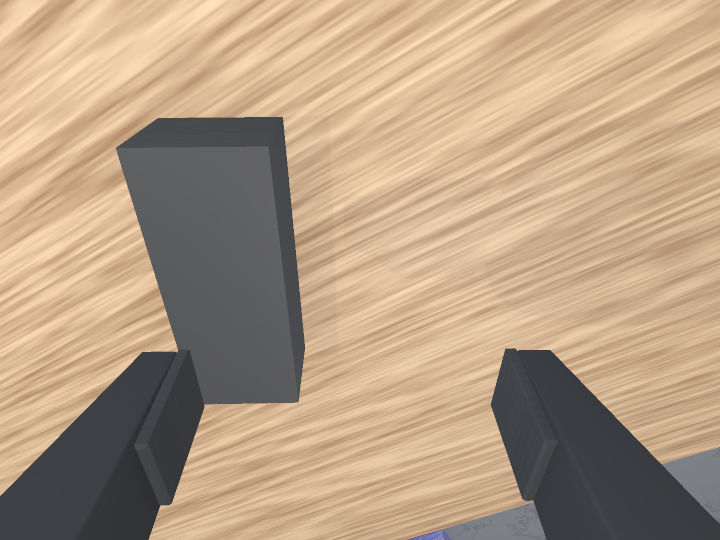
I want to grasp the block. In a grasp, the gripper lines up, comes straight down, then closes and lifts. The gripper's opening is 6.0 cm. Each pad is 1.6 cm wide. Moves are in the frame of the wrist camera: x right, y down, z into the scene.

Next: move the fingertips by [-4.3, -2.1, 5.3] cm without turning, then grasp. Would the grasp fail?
No.

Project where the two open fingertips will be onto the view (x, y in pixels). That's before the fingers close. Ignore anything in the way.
[125, 273] and [313, 273]

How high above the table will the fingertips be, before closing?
1.8 cm

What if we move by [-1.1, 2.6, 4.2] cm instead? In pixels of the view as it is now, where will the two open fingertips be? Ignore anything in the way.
[213, 430] and [416, 428]

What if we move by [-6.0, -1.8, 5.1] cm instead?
[65, 280] and [257, 280]

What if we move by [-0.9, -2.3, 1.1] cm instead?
[177, 264] and [444, 264]

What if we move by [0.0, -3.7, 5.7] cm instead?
[262, 223] and [443, 223]
